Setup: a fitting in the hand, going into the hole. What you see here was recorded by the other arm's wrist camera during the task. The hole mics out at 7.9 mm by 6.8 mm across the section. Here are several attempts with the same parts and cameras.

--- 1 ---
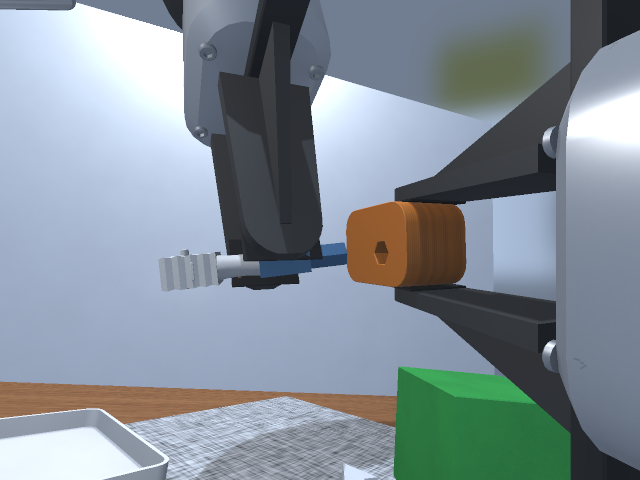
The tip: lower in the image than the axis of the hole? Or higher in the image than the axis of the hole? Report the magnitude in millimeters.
Higher, 0.1 mm
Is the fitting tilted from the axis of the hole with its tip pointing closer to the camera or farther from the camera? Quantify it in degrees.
Closer, 12°
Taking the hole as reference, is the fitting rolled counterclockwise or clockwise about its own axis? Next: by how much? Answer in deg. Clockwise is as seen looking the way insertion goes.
0°
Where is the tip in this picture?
(344, 253)
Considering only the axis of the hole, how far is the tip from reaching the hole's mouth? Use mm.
12.5 mm

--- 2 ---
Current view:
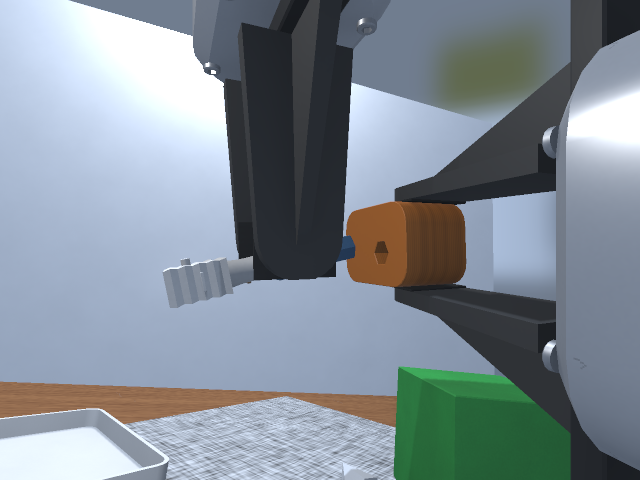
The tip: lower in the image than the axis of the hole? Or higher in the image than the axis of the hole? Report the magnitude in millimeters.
Higher, 2.0 mm
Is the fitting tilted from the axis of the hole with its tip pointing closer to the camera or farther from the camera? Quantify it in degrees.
0°
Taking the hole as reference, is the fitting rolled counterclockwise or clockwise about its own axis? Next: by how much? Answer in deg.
0°
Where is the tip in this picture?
(349, 246)
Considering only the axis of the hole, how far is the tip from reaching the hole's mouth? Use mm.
11.7 mm

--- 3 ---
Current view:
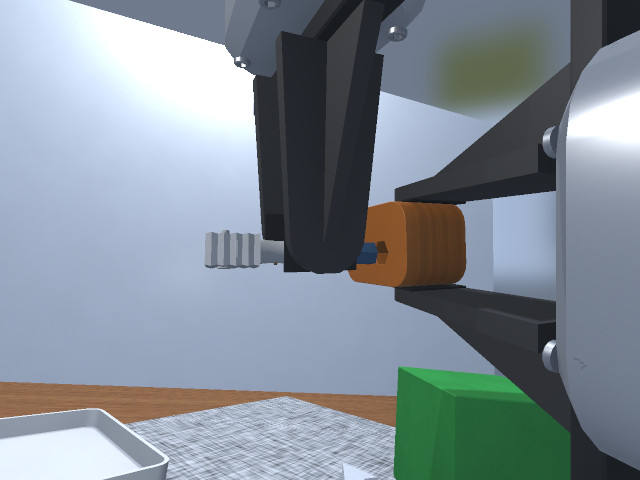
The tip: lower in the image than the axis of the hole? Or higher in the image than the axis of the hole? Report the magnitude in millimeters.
Lower, 0.1 mm
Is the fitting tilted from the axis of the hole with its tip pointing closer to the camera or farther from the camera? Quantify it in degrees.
Closer, 6°
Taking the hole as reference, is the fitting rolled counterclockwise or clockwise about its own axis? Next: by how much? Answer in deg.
Counterclockwise, 5°
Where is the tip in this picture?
(372, 253)
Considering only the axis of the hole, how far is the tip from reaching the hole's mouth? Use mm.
1.7 mm

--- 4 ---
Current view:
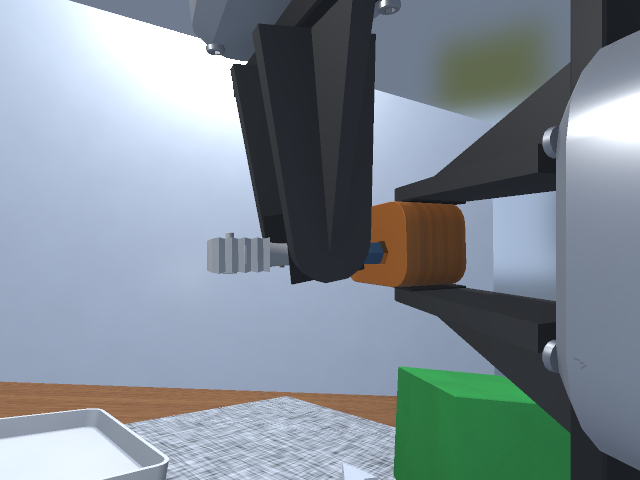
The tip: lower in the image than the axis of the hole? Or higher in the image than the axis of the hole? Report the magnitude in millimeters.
0.0 mm
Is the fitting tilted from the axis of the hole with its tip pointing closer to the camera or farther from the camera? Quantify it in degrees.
0°
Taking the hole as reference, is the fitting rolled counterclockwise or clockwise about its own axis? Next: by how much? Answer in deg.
0°
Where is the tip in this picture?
(377, 253)
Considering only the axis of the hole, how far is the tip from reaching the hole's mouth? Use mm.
1.2 mm

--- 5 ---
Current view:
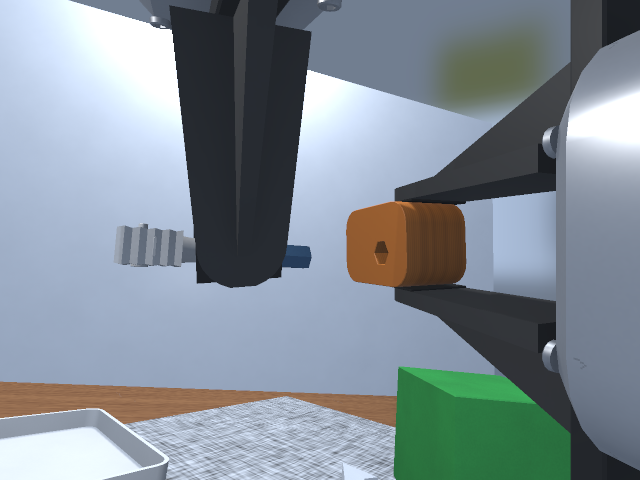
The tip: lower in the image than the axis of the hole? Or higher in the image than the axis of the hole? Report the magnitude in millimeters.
Lower, 1.0 mm
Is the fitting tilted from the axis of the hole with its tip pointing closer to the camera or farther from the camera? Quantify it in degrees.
Farther, 4°
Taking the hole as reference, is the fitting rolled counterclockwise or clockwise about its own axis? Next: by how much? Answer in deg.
Counterclockwise, 2°
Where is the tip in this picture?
(306, 257)
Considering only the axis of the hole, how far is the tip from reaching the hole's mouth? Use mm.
22.0 mm

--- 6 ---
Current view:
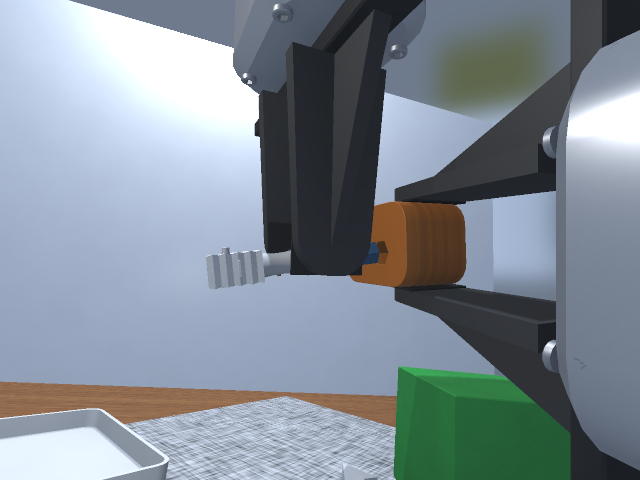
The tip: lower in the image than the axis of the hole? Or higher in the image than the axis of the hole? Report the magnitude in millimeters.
Higher, 0.2 mm
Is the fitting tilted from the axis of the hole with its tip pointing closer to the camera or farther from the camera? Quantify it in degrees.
Closer, 4°
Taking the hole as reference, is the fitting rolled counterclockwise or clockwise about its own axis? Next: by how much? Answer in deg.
0°
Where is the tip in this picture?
(374, 252)
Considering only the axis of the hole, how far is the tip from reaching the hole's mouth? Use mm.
1.5 mm

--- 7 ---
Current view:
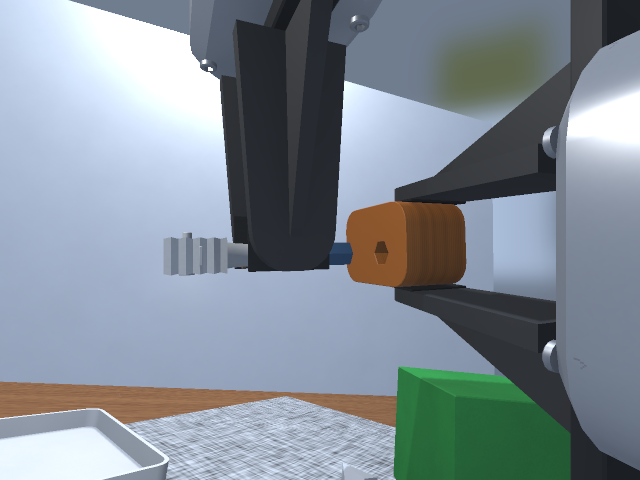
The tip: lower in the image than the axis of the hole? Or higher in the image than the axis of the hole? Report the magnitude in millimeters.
0.0 mm
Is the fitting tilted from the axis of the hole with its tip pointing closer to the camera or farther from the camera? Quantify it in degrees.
0°
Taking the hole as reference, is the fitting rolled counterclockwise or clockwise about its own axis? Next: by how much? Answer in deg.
0°
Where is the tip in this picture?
(347, 253)
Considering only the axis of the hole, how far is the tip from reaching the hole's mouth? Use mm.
11.4 mm

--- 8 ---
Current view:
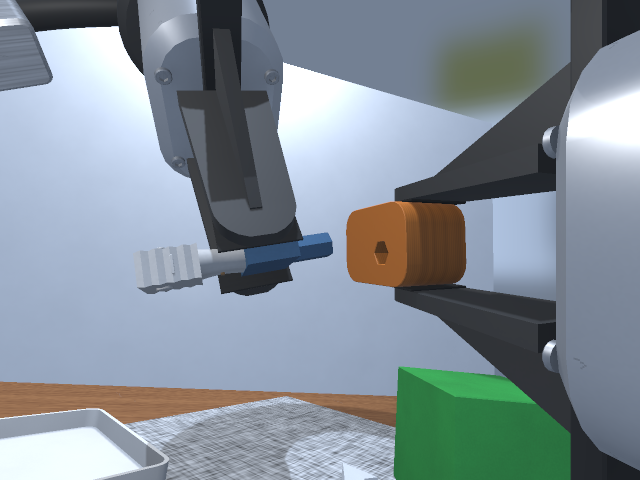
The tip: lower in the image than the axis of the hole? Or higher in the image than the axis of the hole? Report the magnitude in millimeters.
Higher, 2.7 mm
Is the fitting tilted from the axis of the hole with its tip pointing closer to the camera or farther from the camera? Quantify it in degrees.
Closer, 3°
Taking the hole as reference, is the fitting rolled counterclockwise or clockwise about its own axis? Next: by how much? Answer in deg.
Counterclockwise, 12°
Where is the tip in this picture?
(328, 244)
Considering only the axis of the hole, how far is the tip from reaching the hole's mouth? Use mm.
17.4 mm
